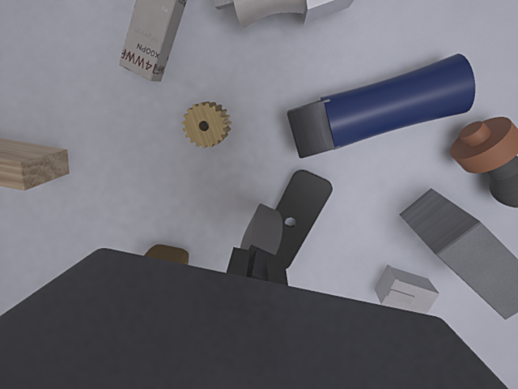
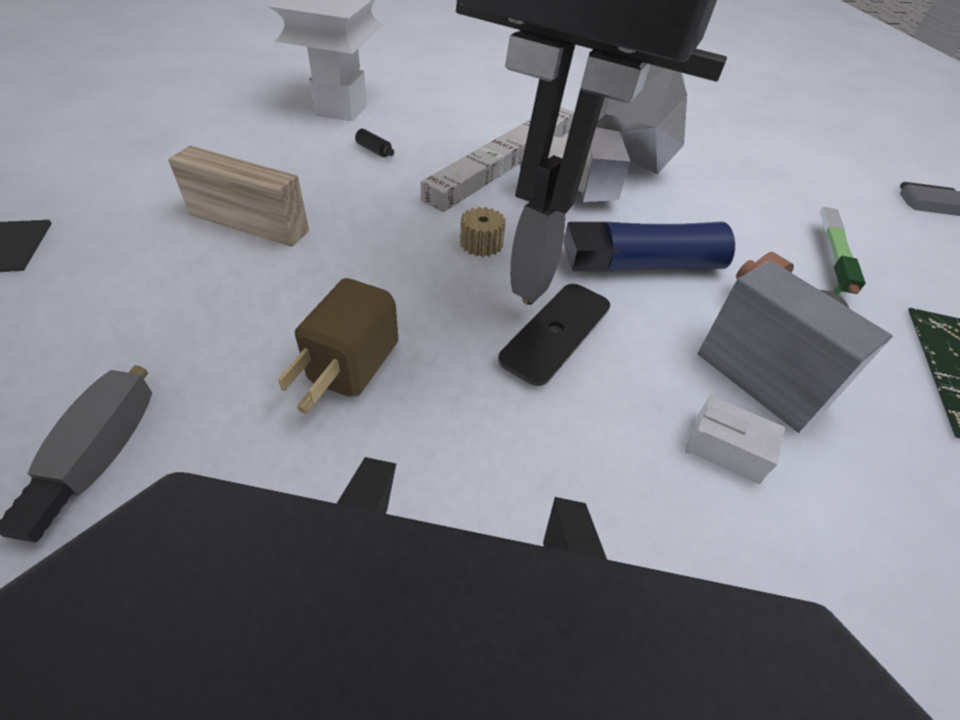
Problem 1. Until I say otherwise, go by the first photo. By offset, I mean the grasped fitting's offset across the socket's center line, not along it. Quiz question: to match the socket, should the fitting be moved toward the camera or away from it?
Away from it

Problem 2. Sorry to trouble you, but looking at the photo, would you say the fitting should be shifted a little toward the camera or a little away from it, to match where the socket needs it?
away

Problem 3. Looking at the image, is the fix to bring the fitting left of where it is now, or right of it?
The fix is to bring it right.

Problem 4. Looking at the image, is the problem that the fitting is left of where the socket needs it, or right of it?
It's left of it.

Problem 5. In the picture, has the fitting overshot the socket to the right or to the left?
It has overshot to the left.
